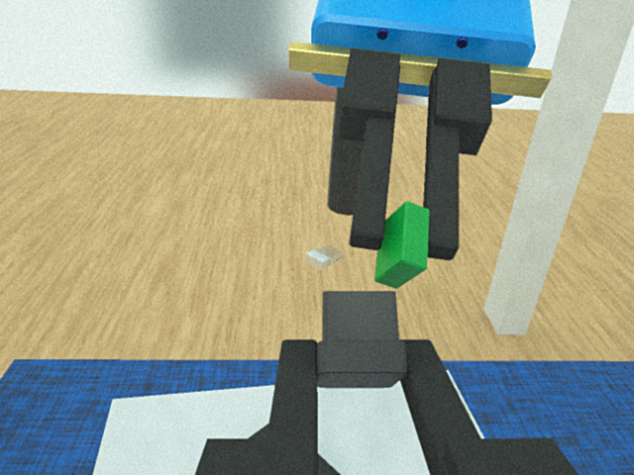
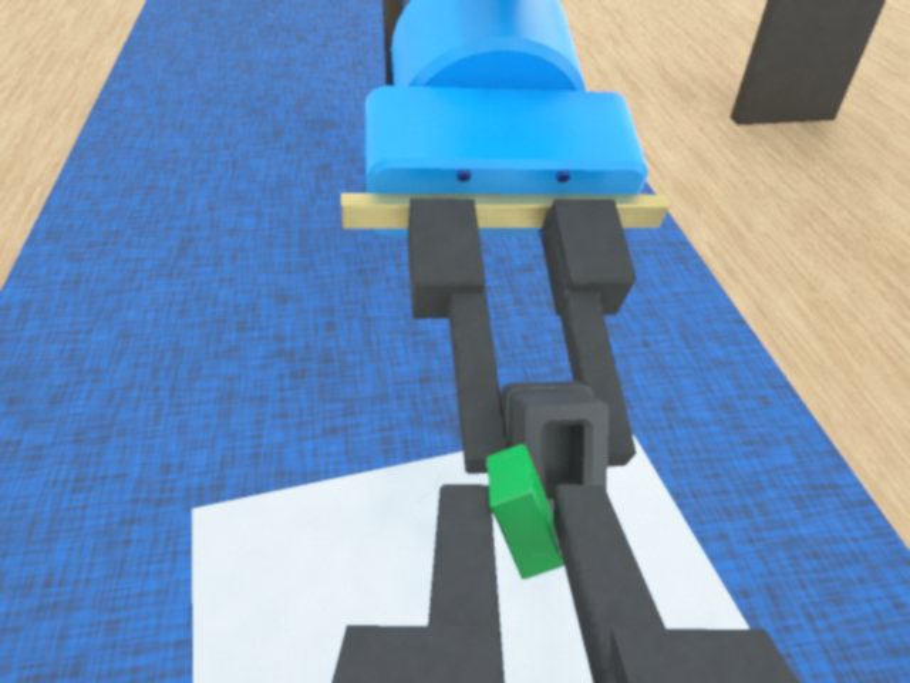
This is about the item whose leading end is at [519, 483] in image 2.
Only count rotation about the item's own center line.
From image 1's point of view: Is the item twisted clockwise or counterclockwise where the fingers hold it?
Clockwise

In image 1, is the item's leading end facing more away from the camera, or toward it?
Toward
